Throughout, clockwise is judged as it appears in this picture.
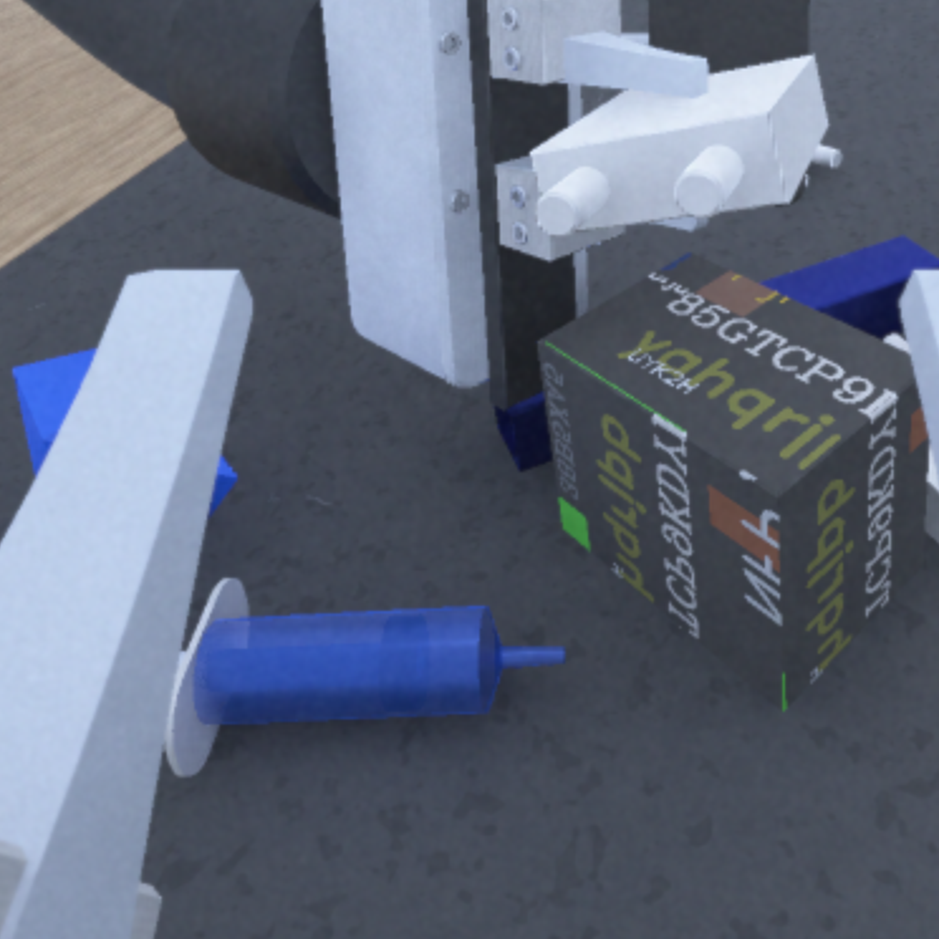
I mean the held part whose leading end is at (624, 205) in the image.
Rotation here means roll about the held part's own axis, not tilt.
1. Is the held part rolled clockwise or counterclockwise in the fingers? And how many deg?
13° counterclockwise
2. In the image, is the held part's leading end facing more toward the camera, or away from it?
Toward
